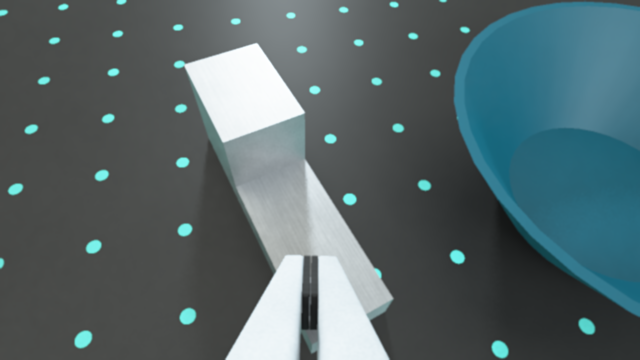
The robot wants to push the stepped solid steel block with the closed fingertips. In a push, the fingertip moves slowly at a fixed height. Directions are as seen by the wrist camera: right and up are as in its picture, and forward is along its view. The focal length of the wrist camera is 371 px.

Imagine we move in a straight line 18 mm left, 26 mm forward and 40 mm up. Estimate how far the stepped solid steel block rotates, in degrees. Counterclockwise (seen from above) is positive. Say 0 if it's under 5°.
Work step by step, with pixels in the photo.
The push goes from (310, 270) to (264, 149).
In the photo, it goes mostly up.
The center of mass is at (268, 167). Projected to the push's height, it's at (266, 154).
The push's line passes through the center of mass.
Pushing up, through the center of mass, slides it with almost no turn.
Answer: 0

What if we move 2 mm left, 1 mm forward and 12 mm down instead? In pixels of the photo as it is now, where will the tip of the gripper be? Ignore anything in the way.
(304, 308)

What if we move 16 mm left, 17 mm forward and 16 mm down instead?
(266, 302)
